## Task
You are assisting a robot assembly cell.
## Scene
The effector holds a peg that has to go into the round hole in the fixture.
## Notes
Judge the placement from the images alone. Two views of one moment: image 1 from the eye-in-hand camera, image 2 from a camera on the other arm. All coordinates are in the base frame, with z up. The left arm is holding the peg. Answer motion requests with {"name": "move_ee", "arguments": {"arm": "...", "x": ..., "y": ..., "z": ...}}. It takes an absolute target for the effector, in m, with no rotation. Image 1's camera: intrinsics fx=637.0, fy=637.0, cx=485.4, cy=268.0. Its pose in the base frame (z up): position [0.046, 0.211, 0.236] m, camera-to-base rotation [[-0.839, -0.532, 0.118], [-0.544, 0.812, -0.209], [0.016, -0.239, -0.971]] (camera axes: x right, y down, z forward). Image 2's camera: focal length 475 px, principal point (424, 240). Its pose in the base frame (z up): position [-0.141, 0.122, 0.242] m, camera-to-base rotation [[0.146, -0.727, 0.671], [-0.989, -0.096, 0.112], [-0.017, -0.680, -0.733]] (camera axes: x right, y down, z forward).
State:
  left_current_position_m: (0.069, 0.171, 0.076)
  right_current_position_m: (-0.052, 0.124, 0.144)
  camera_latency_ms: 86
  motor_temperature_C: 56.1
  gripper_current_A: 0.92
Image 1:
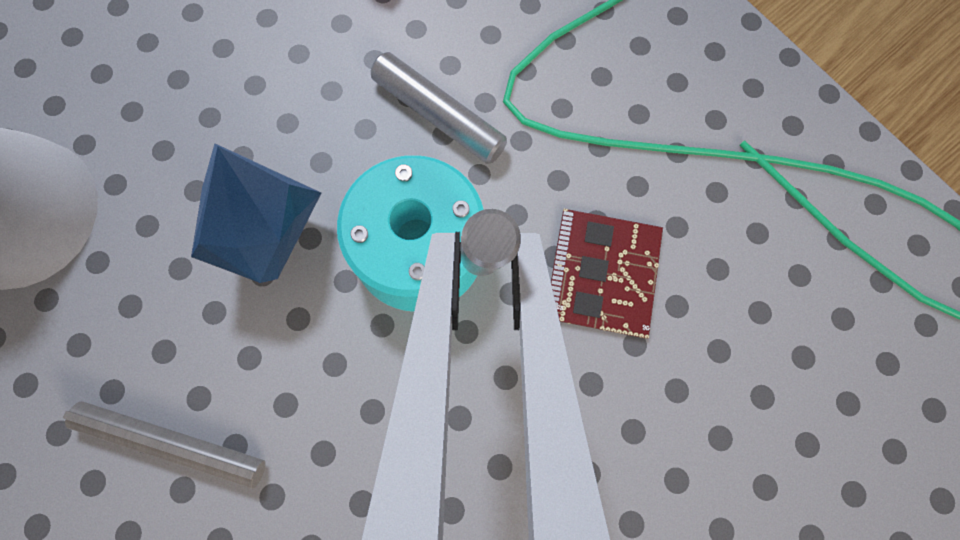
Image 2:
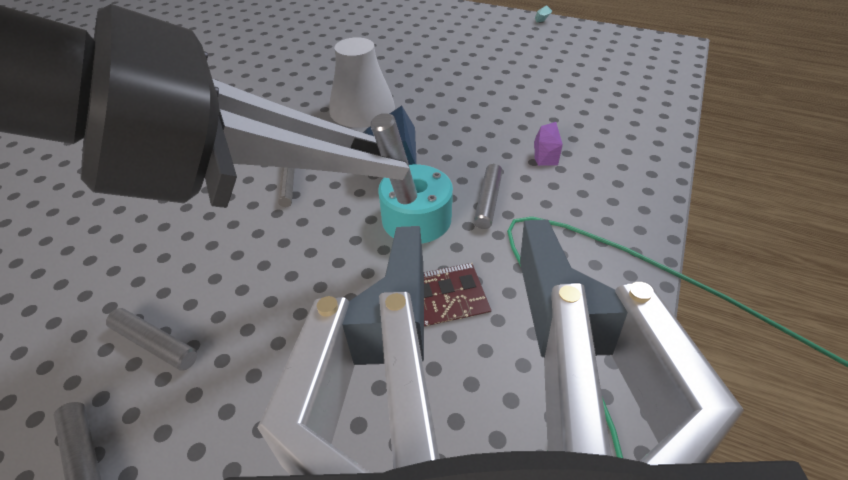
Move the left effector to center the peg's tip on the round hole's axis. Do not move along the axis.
{"name": "move_ee", "arguments": {"arm": "left", "x": 0.098, "y": 0.170, "z": 0.076}}
